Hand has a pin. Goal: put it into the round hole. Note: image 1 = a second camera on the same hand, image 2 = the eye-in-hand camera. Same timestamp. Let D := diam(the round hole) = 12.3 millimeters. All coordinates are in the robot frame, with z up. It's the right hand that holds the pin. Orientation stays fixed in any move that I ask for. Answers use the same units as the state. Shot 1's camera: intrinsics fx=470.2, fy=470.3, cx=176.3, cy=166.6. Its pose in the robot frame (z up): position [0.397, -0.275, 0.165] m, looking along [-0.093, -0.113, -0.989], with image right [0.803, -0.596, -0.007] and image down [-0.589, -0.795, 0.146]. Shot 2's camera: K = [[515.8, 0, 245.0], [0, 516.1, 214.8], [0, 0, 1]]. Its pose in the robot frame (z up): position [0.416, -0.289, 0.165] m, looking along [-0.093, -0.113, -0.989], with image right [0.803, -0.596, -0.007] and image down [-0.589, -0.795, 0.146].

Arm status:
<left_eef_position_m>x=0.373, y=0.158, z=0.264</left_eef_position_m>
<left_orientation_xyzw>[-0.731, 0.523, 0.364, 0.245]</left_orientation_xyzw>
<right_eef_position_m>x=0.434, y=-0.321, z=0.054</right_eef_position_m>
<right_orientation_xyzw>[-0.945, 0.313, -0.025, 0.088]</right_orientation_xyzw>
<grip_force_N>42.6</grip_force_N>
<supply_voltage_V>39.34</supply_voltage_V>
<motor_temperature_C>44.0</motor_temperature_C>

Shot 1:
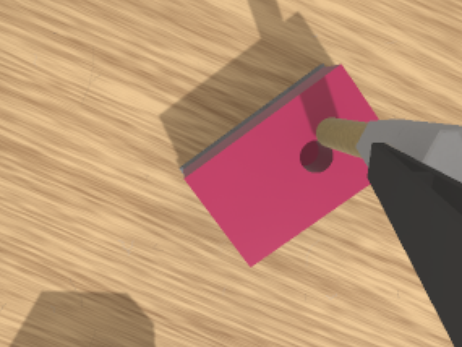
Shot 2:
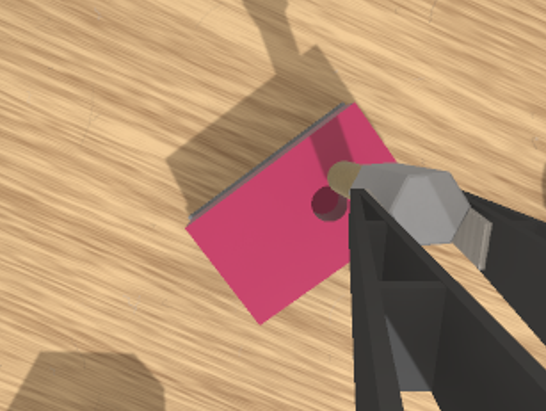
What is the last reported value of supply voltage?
39.34 V
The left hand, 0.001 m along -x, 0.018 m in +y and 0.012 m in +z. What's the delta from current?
x=-0.001, y=0.018, z=0.012
